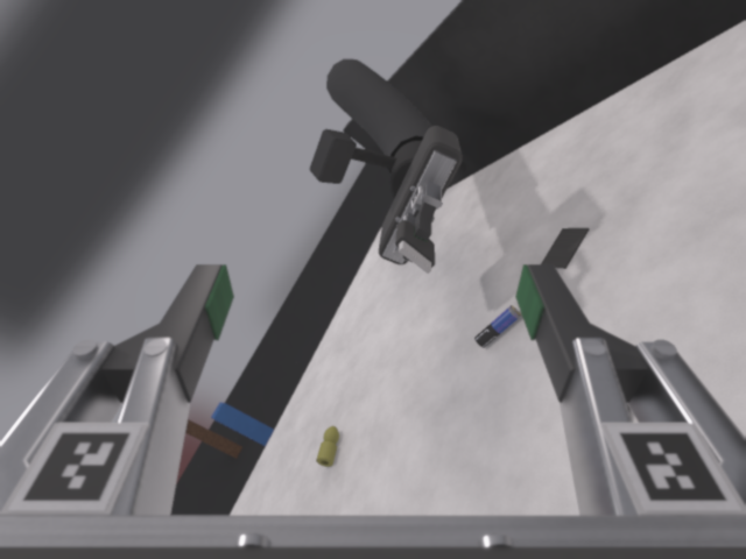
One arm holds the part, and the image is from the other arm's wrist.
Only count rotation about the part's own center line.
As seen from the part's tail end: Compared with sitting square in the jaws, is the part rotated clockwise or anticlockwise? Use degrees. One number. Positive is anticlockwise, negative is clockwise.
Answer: +17
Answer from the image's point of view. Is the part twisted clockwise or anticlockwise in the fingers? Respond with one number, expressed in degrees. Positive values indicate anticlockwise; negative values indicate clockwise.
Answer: -17
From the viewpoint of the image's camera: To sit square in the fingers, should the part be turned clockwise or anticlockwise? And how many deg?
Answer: anticlockwise, 17°
